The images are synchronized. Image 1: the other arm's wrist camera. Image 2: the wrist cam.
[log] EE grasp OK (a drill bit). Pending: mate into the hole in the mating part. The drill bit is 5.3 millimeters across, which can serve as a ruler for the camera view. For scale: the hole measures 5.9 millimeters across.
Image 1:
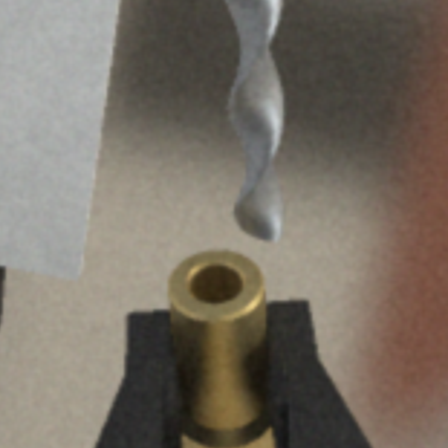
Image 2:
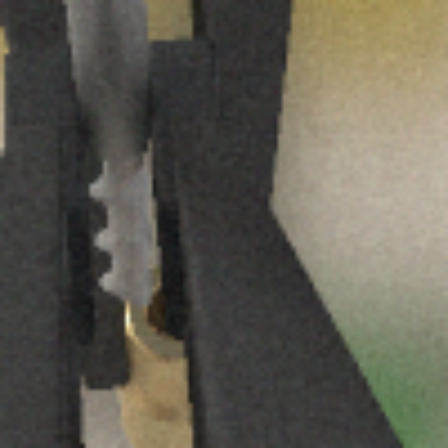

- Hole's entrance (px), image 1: [215, 281]
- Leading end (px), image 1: [259, 230]
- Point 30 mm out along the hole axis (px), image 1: [198, 49]
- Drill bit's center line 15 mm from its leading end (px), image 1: [255, 114]
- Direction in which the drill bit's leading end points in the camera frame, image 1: [0.06, 0.75, 0.66]
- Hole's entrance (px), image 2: [175, 310]
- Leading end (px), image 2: [127, 289]
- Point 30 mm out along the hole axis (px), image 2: [177, 214]
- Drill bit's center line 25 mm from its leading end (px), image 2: [121, 205]
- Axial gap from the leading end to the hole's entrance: 7.6 mm
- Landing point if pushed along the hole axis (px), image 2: [128, 310]
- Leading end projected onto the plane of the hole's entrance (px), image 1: [260, 280]
